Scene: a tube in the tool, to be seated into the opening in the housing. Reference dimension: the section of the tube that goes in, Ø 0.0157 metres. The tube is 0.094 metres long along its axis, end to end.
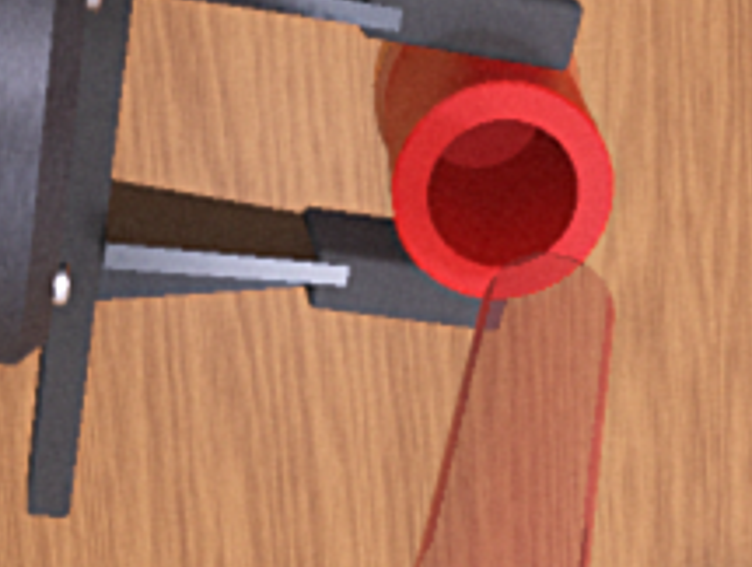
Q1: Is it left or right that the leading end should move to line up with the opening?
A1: left
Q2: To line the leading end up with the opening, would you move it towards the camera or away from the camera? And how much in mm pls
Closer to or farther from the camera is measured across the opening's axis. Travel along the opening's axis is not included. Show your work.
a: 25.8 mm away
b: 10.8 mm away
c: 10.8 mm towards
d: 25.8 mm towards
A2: Leading end at (548, 311), opening at (502, 195)
Gap along the axis ≈ 12.8 mm
Pushed straight in, it lands at (537, 272)
Its miss has a component of 84.0 px away from the camera
Scale that way ≈ 7.8 px/mm
Offset = 84.0 / 7.8 = 10.8 mm
=> c
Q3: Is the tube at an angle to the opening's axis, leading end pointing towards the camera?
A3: yes
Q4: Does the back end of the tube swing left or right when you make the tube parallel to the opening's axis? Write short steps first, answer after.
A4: Leading end at (548, 311)
30 mm back along its center line: (524, 446)
If it were straight, that would be at (580, 422)
The difference has a component of 60.4 px left
At about 9.94 px/mm, that's 60.4 / 9.94 = 6.1 mm
Its back end leans asin(6.1 / 30) = 12° that way, so its leading end points right
=> right
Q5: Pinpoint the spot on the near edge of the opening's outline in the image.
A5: (482, 122)
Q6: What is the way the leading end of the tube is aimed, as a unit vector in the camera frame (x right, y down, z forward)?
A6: [0.16, -0.58, 0.80]
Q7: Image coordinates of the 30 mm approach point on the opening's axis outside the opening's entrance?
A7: (526, 284)
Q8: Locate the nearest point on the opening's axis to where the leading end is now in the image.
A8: (512, 230)
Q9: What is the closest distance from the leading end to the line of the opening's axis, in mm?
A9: 10.9
